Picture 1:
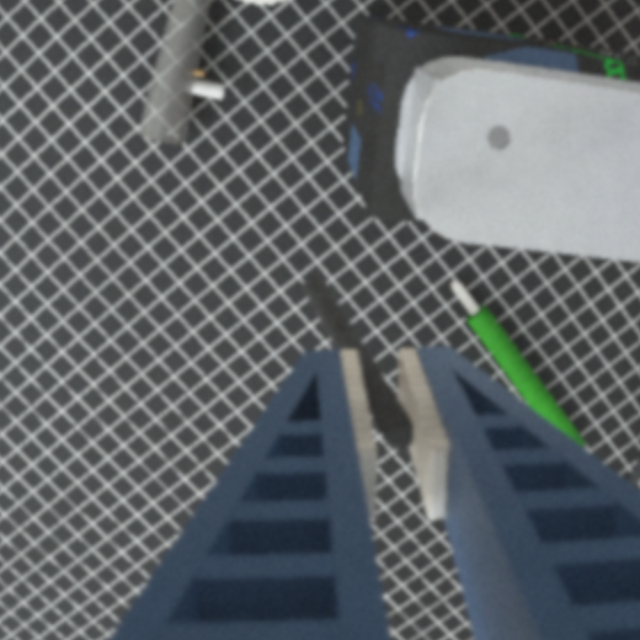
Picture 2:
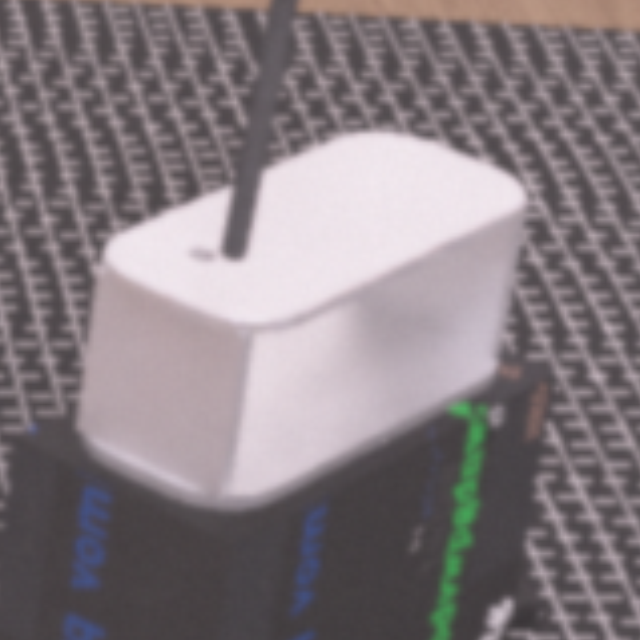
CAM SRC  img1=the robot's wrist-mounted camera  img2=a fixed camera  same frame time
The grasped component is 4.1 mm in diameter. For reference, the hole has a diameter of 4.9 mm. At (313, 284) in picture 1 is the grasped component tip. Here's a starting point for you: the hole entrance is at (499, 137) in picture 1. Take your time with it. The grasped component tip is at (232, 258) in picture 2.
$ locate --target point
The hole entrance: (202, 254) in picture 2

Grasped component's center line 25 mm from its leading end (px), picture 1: (338, 327)
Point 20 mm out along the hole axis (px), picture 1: (521, 154)
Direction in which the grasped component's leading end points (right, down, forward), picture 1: [-0.17, -0.33, 0.93]
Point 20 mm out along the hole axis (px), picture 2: (218, 142)
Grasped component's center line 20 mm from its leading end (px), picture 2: (257, 132)
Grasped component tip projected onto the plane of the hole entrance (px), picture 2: (213, 382)
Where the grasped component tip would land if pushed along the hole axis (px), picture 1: (310, 254)

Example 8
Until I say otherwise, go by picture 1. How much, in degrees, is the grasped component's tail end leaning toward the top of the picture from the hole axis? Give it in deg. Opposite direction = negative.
1

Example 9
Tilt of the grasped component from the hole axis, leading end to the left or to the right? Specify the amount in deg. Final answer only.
8° left

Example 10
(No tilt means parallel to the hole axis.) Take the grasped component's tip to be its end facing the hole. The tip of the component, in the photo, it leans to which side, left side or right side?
left

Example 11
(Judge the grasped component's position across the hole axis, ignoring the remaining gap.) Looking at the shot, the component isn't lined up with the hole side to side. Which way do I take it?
Right

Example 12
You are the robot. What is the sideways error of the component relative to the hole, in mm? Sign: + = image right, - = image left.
-37.5 mm

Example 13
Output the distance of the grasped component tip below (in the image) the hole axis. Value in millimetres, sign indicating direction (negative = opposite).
24.0

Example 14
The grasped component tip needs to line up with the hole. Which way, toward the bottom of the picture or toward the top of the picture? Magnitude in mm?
24.0 mm up

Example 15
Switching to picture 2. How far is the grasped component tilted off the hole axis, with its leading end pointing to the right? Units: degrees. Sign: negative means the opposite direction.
-3

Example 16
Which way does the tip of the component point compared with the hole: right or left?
Left

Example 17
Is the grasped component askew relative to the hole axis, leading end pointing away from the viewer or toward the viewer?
Toward

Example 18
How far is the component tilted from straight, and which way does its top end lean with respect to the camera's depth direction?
7 degrees, top end away from the camera
